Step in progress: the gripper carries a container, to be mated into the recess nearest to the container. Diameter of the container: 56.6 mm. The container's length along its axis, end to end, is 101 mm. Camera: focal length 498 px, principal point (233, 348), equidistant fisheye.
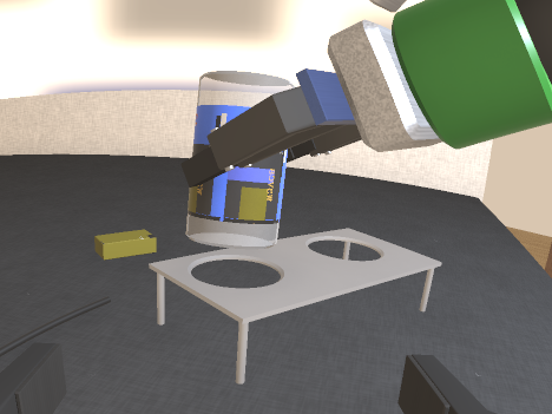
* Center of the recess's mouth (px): (236, 269)
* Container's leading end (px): (231, 240)
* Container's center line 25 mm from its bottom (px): (235, 200)
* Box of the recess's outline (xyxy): [190, 255, 281, 286]
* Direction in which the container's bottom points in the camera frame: [-0.10, 0.92, 0.38]
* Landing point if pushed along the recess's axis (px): (229, 270)
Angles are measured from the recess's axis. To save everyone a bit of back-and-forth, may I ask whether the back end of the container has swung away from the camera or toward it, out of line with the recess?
Away
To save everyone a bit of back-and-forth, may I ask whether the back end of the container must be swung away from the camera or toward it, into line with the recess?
Toward
